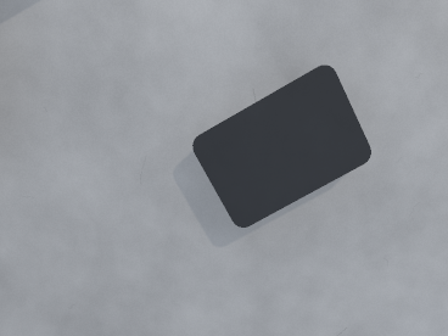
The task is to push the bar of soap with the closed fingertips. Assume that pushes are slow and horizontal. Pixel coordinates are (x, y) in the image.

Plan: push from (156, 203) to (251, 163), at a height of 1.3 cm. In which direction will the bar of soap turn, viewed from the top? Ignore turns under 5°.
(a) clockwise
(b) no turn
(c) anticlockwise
b
